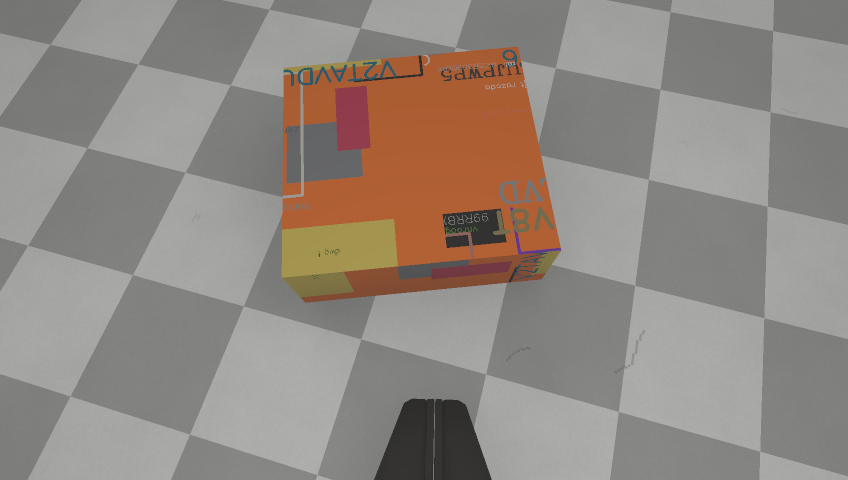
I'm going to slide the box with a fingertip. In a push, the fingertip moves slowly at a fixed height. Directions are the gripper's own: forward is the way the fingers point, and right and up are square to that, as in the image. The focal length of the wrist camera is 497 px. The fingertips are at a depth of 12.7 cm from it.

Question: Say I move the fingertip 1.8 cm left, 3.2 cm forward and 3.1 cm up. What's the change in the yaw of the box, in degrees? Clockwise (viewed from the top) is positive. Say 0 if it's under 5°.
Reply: 13

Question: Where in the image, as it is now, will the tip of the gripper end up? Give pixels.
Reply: (374, 241)
